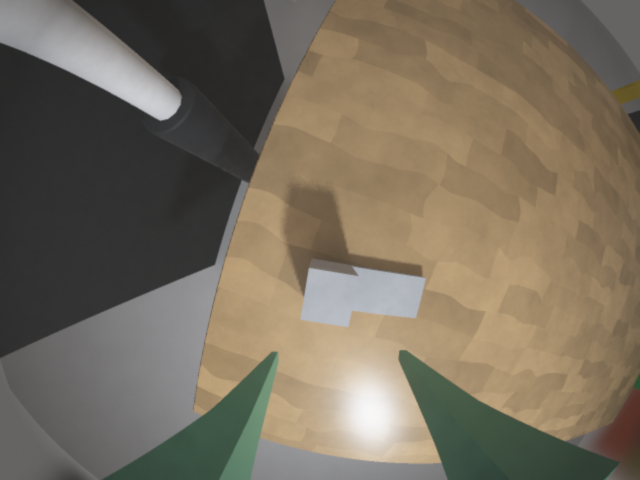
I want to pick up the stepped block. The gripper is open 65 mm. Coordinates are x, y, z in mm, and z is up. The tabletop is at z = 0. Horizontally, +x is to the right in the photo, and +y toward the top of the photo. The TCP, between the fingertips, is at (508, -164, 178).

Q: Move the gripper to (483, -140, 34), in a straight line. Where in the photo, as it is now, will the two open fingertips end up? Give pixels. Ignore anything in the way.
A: (276, 266) and (337, 267)

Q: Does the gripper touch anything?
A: Yes.

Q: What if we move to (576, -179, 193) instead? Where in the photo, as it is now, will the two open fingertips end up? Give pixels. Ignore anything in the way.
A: (408, 389) and (504, 369)

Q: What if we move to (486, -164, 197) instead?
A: (228, 370) and (364, 376)

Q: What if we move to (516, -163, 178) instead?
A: (293, 354) and (413, 351)

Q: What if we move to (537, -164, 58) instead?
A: (328, 295) and (392, 294)
